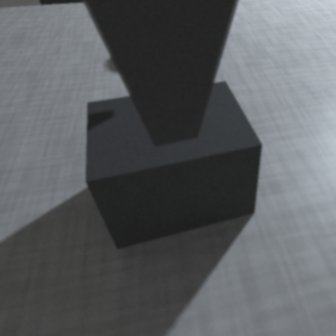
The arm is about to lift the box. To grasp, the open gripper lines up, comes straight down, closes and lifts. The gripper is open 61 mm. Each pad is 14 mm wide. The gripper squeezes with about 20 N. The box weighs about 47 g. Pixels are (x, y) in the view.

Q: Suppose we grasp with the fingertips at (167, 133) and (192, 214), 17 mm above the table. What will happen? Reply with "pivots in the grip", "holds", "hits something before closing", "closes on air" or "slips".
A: holds
